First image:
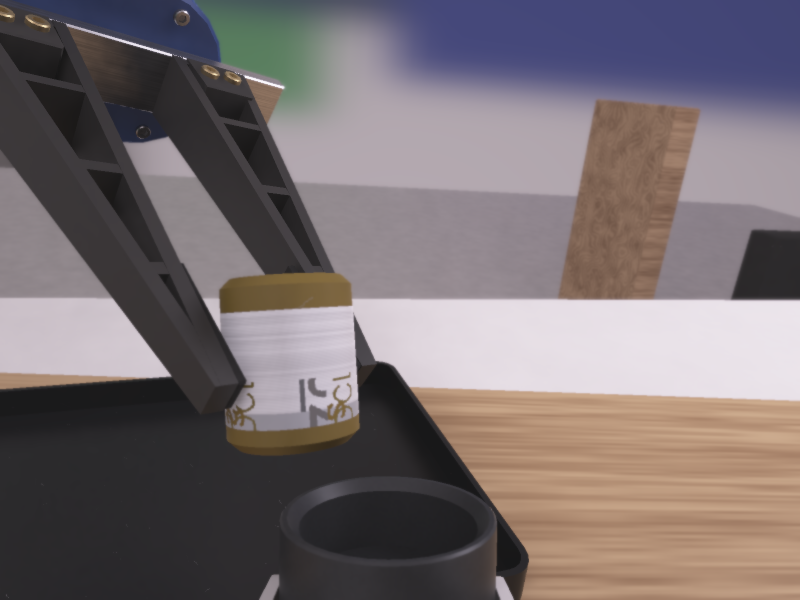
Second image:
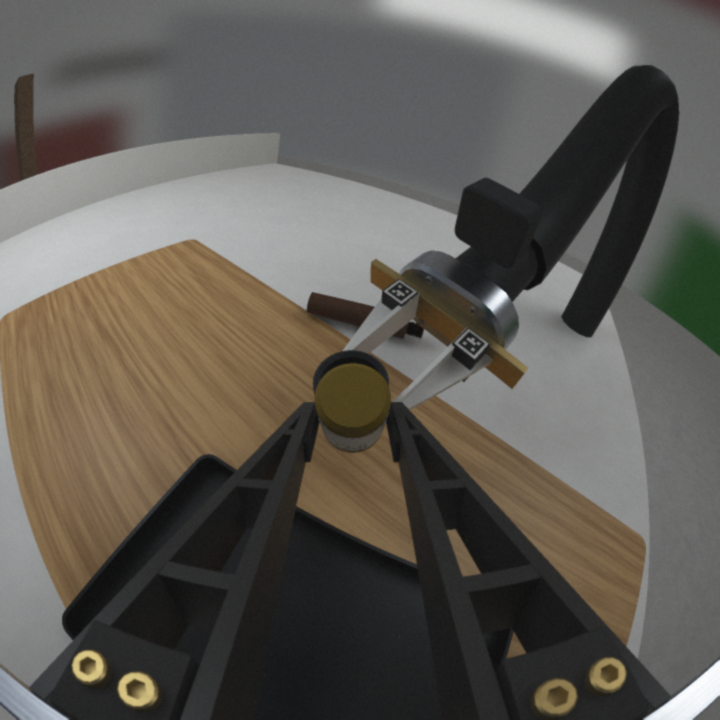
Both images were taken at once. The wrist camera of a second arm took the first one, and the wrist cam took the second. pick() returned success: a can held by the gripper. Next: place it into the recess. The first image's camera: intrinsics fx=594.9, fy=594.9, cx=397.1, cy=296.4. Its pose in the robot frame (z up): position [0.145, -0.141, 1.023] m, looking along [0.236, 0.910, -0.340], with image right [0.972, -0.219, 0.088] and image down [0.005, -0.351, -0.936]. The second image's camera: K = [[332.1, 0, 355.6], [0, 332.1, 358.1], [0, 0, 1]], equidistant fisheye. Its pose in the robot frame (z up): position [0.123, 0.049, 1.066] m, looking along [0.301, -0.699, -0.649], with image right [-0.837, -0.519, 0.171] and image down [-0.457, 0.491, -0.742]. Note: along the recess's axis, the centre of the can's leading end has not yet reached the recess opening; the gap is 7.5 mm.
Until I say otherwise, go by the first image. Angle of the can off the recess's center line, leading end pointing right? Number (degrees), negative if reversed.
4
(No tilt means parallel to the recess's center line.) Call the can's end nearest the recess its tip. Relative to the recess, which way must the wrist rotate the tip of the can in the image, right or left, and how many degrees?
Left, 4 degrees
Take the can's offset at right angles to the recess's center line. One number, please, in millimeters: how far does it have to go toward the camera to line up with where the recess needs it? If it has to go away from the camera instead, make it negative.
+19 mm
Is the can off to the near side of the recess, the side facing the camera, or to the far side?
far
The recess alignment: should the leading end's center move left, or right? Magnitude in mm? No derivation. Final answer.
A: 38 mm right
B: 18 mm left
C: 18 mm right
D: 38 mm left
C
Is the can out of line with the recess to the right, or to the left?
left
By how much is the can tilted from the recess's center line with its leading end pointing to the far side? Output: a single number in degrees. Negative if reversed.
-3
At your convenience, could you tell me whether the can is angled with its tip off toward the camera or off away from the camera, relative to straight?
Toward
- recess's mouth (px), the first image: (388, 511)
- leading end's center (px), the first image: (294, 441)
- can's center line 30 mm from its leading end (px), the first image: (286, 295)
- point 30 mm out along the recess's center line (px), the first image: (391, 342)
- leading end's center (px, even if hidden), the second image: (352, 424)
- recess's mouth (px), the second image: (350, 381)
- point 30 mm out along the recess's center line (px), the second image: (349, 345)
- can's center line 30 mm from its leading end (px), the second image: (352, 399)
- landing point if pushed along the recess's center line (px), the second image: (352, 430)
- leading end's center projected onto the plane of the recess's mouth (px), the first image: (294, 477)
